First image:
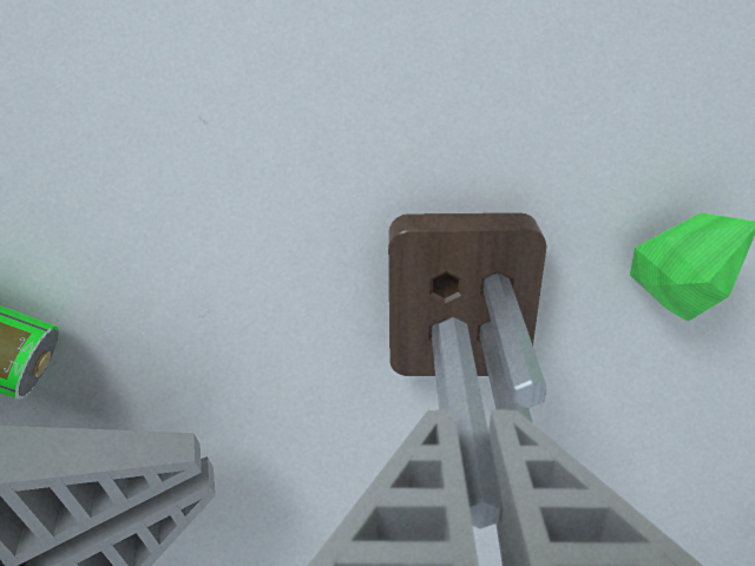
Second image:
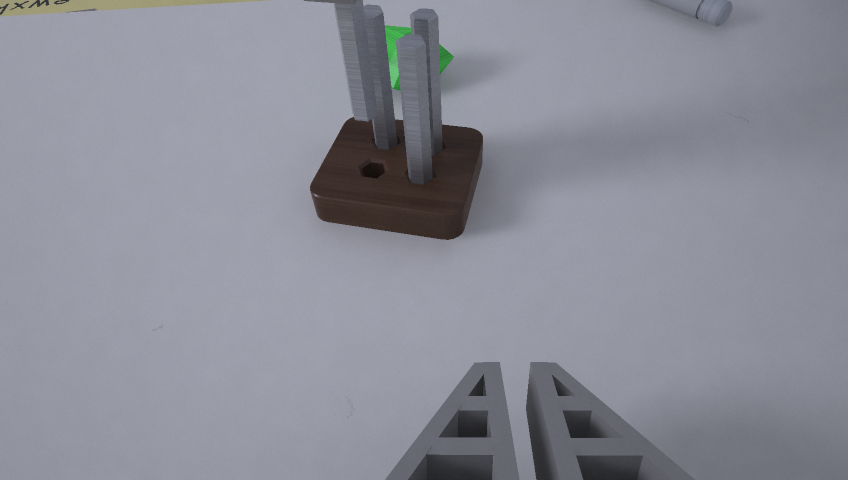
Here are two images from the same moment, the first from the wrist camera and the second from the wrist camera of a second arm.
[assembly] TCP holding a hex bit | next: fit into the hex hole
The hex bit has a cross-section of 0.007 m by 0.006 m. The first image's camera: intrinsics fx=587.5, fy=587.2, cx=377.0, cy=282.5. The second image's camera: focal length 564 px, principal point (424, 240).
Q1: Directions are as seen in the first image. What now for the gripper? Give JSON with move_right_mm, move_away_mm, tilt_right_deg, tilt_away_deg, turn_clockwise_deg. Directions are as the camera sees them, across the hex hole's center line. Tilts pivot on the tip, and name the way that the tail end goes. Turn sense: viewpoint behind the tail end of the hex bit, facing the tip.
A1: {"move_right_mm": 0.0, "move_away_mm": 0.0, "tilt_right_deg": 0, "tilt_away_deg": 0, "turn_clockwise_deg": 0}

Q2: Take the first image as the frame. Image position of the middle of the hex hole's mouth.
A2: (445, 287)

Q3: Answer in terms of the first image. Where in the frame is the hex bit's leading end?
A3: (452, 329)

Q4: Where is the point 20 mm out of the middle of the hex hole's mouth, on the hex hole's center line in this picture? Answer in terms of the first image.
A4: (453, 334)

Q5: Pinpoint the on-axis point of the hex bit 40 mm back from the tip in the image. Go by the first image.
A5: (475, 472)

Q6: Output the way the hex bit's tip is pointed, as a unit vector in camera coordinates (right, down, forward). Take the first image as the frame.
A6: [0.02, -0.50, 0.87]

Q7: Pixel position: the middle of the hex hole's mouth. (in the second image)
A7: (373, 168)

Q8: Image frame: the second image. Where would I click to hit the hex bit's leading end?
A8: (365, 114)

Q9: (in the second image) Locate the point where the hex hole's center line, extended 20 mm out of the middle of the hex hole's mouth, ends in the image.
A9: (364, 108)

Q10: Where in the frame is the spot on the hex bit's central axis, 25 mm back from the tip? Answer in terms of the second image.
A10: (351, 22)

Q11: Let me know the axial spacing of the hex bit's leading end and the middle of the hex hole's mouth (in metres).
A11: 0.0180 m

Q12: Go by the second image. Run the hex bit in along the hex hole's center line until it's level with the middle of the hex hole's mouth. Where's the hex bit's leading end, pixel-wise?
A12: (373, 168)

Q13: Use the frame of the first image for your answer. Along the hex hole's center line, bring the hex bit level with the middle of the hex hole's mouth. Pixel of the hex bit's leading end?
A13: (445, 287)
